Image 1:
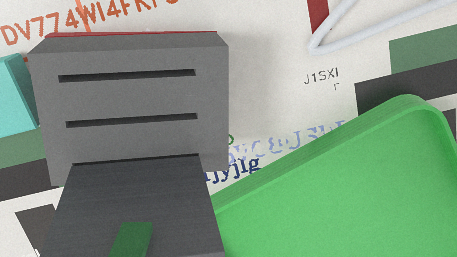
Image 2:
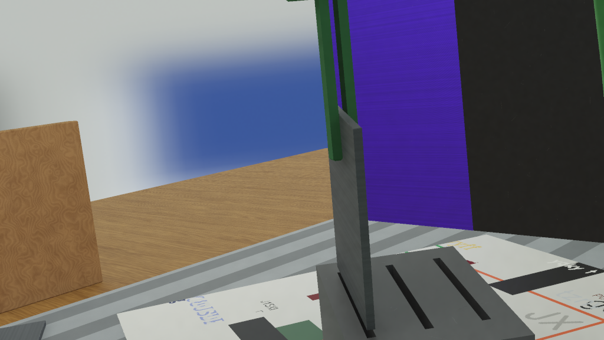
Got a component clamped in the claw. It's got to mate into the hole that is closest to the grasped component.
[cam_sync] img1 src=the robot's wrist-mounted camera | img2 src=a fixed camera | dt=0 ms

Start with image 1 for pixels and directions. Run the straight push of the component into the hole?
Yes. It's lined up and straight, so guide it straight in.

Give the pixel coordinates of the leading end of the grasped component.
(137, 163)

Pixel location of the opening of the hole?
(137, 161)

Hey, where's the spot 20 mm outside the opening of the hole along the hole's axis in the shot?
(136, 180)

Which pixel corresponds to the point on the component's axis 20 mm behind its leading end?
(136, 183)

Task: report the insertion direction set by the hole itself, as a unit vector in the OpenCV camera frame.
[-0.18, -0.38, 0.91]

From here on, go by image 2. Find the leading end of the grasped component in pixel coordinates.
(354, 295)

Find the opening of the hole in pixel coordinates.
(354, 301)

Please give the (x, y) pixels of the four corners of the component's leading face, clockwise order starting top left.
(337, 266), (344, 266), (375, 329), (367, 330)

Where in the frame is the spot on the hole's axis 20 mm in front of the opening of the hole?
(351, 256)

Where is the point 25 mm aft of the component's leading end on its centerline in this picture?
(350, 238)

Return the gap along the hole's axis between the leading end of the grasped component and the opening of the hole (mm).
2.8

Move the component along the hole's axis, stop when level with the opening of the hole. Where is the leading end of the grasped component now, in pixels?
(355, 301)

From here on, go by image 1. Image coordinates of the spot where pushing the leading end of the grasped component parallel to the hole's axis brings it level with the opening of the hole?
(137, 161)
